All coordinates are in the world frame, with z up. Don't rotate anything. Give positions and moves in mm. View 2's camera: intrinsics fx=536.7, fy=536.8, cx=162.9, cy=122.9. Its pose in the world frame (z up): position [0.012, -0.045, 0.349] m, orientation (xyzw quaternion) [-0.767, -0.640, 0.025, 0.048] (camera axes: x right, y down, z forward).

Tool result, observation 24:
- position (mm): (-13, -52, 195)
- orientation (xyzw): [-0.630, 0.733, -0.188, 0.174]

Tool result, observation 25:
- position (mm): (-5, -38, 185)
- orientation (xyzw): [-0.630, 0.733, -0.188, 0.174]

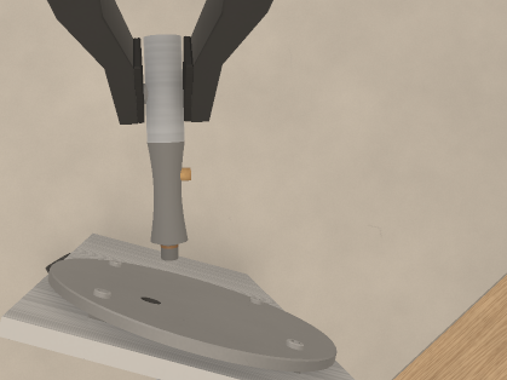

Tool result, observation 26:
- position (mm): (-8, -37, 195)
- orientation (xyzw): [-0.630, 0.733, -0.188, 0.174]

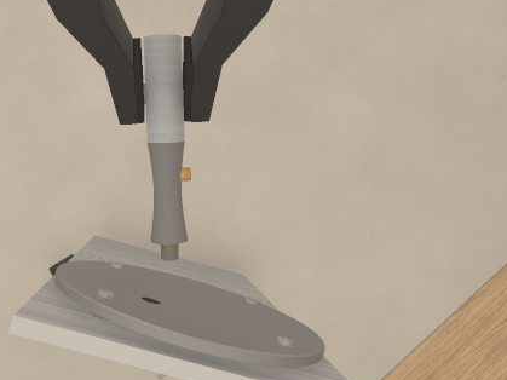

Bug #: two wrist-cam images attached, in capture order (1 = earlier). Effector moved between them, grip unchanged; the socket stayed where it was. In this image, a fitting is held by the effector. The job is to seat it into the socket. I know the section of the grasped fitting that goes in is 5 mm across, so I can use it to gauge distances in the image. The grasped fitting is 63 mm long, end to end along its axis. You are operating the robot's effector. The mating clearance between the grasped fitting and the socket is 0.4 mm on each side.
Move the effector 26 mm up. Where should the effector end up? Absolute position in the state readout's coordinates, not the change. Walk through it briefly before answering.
Now at (-8, -37, 195)
Move by (0, 0, 26)
x: -8 + 0 = -8
y: -37 + 0 = -37
z: 195 + 26 = 221
So: (-8, -37, 221)
